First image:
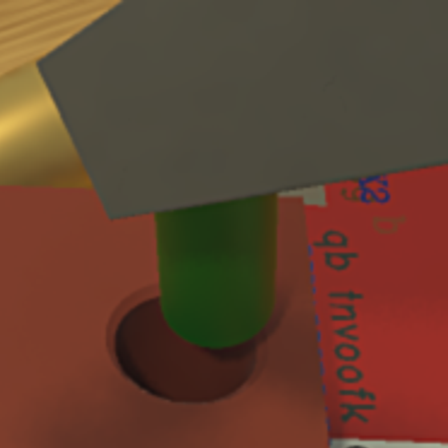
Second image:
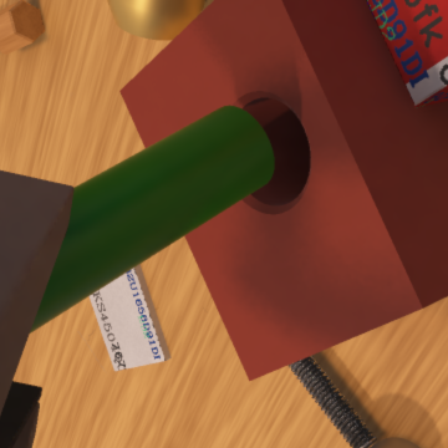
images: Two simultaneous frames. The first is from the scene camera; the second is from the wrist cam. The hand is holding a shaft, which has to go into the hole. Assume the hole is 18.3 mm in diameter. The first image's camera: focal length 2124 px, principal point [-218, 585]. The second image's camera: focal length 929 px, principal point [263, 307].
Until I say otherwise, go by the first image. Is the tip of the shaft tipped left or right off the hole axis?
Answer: Right

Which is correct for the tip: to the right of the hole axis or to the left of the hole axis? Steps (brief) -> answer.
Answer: Tip at [217, 297], hole at [186, 341]
Gap along the axis ≈ 7.2 mm
Pushed straight in, it lands at [208, 335]
Its miss has a component of 20.1 px right
Scale that way ≈ 7.93 px/mm
Offset = 20.1 / 7.93 = 2.5 mm
Answer: Right

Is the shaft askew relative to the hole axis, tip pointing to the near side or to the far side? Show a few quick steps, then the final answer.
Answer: If it were straight, the shaft would be seen about 43° from end-on
It's seen about 30° from end-on
Its back end leans 43 - 30 = 13° to the near side, so its tip points to the far side
Answer: Far side

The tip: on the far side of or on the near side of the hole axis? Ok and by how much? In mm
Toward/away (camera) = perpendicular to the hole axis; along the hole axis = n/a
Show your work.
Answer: The first image: tip at [217, 297], hole at [186, 341]
The second image: tip at [241, 147], hole at [264, 153]
Let g be the gap along the axis, d the offset away from the first image's camera, and s the offset to the right in the first image
s ≈ 2.5 mm
In the first image it looks 6.0 mm out along the axis: 0.66 g + 0.75 d - 0.01 s = 6.0
In the second image it looks -1.8 mm across the axis (down is positive): -1.0 d - 0.06 s = -1.8
Solving: g = 7.3 mm, d = 1.6 mm
Answer: Far side, 1.6 mm
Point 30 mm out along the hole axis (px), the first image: [225, 172]
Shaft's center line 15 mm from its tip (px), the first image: [216, 234]
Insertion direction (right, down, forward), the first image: [0.01, 0.56, 0.83]
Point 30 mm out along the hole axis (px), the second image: [125, 186]
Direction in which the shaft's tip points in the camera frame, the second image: [0.68, -0.50, 0.54]
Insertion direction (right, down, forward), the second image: [0.68, -0.27, 0.69]
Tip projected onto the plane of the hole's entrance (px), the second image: [272, 140]
